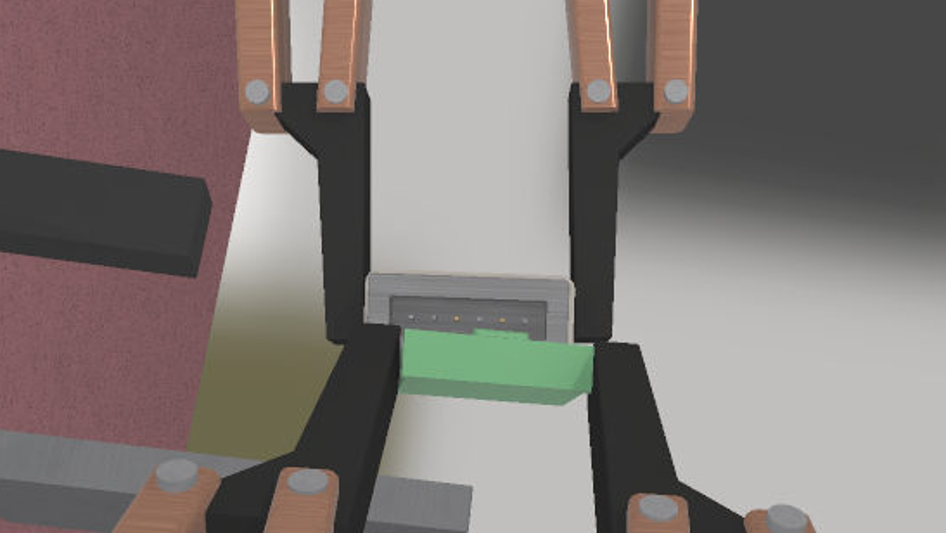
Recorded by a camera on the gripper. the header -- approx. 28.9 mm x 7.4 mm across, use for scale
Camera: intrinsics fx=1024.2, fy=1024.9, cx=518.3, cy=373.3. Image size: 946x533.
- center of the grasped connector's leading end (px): (481, 380)
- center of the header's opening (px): (467, 318)
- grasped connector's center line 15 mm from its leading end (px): (499, 361)
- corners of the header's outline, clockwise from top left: (389, 295), (547, 300), (545, 341), (388, 335)
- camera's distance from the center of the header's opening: 18.8 cm
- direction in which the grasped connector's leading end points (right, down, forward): [-0.22, 0.20, 0.95]
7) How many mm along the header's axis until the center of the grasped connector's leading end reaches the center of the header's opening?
Unclear from nearly end-on: roughly 3 to 23 mm. A side view would settle it.
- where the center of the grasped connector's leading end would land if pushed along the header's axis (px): (482, 380)
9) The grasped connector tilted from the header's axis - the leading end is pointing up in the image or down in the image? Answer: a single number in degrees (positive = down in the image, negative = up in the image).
10.9
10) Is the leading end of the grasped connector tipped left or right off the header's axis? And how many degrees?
left, 11.8 degrees
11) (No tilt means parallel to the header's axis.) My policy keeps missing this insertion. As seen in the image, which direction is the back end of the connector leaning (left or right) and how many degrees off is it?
Right, 11.8 degrees
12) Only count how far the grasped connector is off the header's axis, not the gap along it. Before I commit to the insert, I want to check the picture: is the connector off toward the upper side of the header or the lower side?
It's off toward the lower side in the picture.
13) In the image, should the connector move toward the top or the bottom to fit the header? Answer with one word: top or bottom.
top
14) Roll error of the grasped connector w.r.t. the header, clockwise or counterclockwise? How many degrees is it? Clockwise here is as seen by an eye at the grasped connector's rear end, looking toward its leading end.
clockwise, 1.7 degrees
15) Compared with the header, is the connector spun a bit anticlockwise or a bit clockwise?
clockwise
